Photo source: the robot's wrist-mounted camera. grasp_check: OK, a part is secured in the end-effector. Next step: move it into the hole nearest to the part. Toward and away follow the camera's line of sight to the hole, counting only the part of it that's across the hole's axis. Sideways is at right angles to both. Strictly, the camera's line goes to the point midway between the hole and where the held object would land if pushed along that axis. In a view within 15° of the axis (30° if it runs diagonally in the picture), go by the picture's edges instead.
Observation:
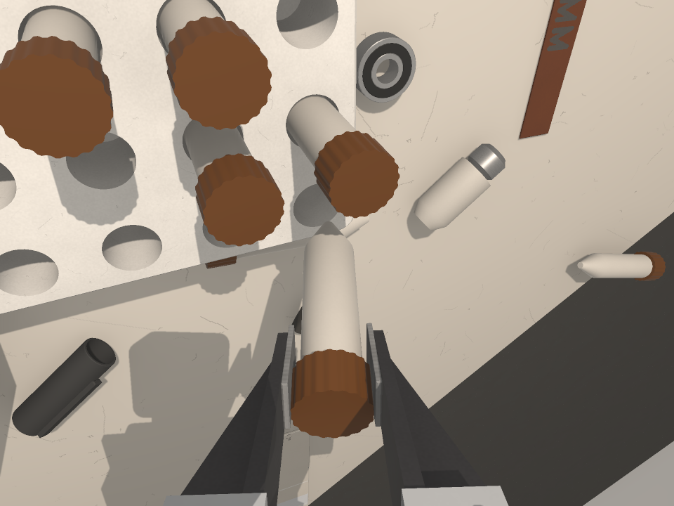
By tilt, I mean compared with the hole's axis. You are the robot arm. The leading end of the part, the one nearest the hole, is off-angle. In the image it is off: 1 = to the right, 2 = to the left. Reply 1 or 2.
1

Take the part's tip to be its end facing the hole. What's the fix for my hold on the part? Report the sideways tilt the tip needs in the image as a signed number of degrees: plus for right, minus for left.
-18°

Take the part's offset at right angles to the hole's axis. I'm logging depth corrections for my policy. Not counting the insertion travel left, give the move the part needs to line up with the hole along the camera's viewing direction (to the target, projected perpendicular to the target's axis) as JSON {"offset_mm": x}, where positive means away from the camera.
{"offset_mm": -2}
